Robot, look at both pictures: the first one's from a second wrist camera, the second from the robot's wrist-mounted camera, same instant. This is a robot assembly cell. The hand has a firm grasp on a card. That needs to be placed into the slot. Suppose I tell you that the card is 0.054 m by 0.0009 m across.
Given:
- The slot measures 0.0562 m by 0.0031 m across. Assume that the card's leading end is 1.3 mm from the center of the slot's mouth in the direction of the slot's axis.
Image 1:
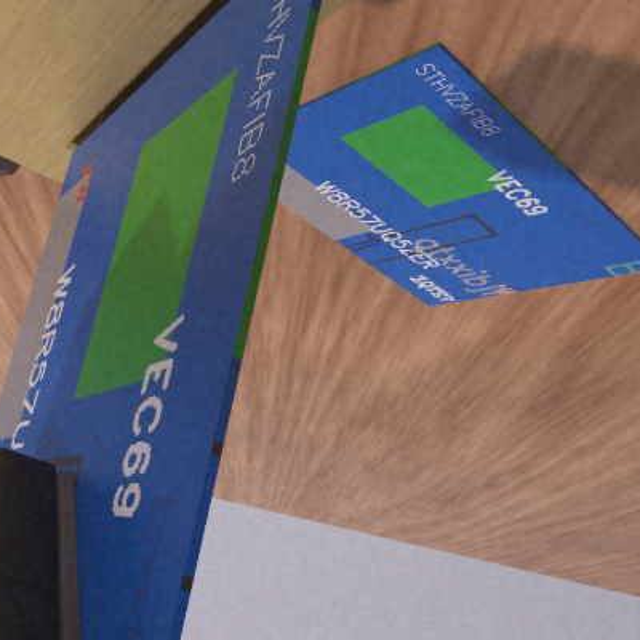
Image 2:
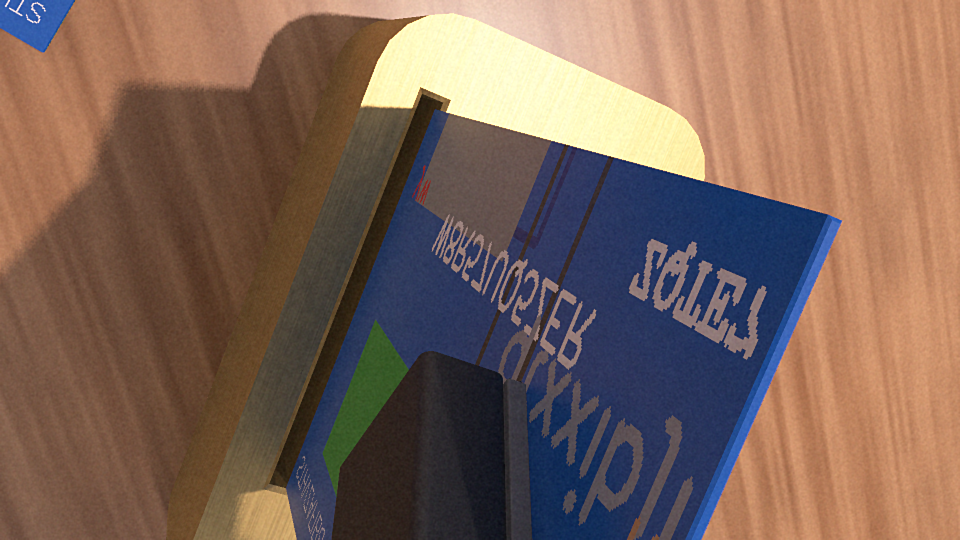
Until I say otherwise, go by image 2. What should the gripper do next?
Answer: It's lined up and straight, so guide it straight in.
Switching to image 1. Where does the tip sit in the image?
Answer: (172, 60)
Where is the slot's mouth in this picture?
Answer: (179, 54)
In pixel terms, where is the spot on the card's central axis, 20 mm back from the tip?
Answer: (131, 211)
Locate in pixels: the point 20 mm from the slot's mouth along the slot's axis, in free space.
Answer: (138, 204)
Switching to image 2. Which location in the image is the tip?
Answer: (361, 303)
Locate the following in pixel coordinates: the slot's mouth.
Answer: (355, 297)
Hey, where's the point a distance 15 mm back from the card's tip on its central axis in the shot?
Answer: (381, 333)
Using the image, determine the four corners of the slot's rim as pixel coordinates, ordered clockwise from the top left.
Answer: (423, 93), (444, 102), (291, 491), (269, 485)
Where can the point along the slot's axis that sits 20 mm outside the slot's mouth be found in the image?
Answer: (382, 339)
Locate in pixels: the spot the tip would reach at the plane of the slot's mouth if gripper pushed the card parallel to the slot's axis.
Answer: (360, 300)
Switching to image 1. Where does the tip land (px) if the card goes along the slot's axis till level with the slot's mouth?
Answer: (174, 50)
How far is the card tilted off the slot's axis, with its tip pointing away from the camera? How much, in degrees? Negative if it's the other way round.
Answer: -0.1
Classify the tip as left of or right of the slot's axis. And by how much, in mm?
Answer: 1 mm left
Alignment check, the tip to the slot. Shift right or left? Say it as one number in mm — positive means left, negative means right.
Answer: -1
